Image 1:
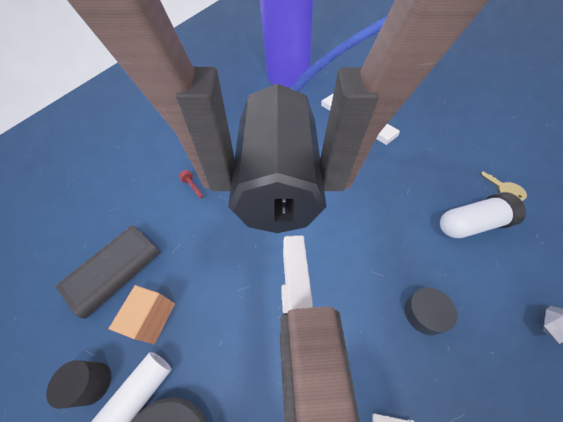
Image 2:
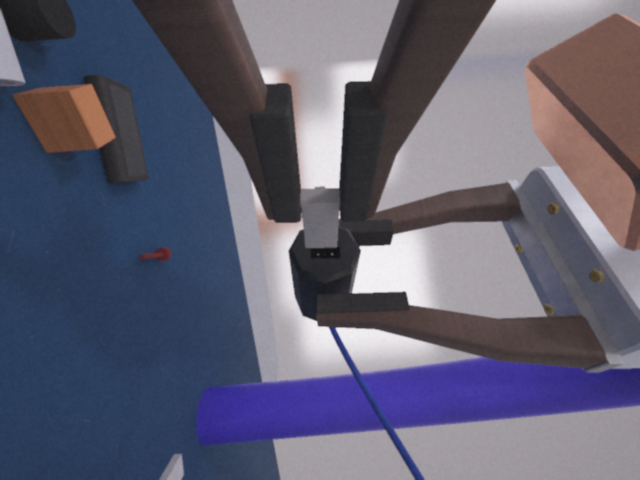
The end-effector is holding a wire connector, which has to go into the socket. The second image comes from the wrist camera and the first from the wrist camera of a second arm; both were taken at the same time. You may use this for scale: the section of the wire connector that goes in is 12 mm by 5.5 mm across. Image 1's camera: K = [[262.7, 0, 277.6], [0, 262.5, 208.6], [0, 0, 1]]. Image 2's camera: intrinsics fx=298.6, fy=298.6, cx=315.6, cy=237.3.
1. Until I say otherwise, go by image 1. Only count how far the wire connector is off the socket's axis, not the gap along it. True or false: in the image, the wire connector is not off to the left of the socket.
True

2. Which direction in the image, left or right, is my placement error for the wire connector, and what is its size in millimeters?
Right, 2.4 mm
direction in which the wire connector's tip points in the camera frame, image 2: [0.02, 0.54, 0.84]

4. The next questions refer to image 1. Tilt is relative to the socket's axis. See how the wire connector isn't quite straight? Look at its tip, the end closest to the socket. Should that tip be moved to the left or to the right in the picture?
Right
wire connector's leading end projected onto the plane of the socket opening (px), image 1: (291, 214)
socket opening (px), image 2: (325, 252)
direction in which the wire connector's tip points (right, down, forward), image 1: [-0.06, -0.83, 0.56]
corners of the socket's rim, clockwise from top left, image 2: (310, 246), (339, 246), (340, 258), (310, 258)
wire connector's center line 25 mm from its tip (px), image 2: (320, 199)

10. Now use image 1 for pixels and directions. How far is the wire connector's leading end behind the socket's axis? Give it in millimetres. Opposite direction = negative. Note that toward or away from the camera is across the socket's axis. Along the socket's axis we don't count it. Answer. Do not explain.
2.1

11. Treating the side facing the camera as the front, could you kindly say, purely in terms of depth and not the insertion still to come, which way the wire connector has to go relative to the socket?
Toward the front
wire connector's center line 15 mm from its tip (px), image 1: (298, 296)
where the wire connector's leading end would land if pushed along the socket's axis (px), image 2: (320, 257)

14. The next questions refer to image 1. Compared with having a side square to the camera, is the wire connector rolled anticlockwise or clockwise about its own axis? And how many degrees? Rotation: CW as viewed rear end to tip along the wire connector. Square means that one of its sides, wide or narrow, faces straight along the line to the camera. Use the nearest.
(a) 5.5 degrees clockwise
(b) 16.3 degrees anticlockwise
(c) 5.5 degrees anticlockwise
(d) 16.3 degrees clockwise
a
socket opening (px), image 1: (284, 210)
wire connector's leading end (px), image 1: (292, 245)
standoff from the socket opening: 11.0 mm
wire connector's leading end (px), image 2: (321, 242)

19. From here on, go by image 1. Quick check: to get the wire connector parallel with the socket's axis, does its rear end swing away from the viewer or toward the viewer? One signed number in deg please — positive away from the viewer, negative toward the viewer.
-1.4
